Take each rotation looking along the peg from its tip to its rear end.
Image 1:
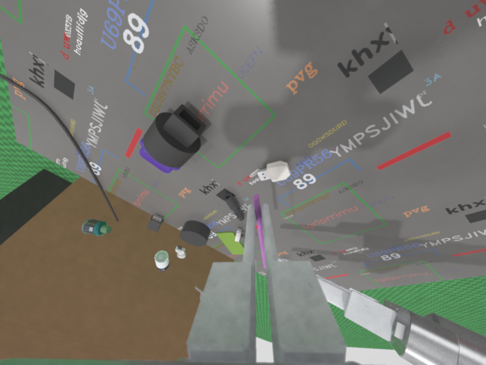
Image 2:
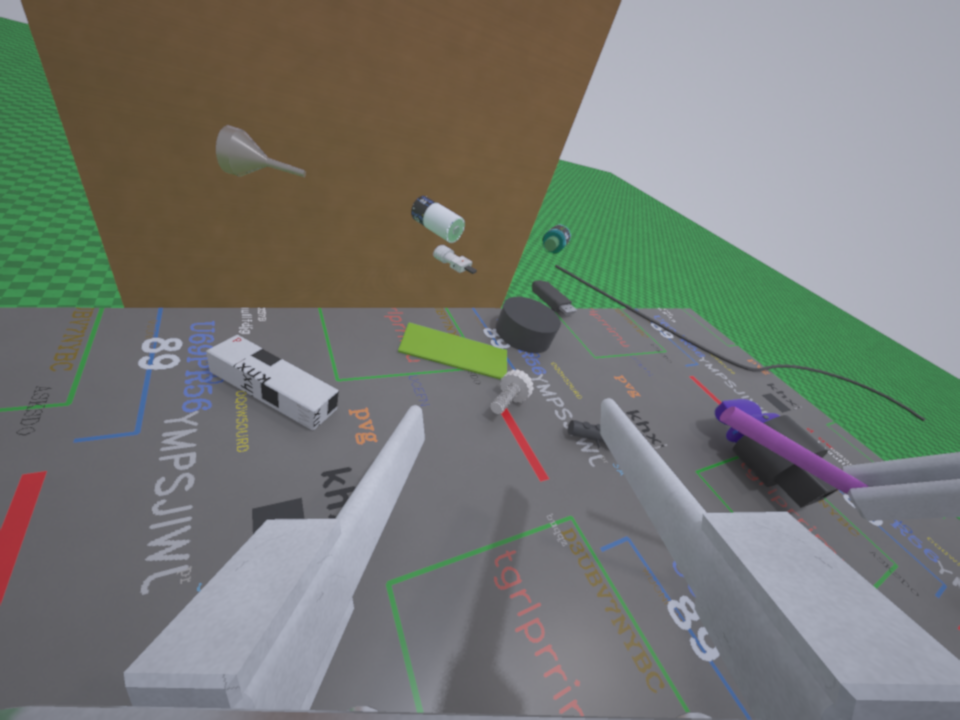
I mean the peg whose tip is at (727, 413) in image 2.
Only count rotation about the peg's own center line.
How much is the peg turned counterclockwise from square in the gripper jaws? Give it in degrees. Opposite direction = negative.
19.6

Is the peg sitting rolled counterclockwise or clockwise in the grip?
counterclockwise
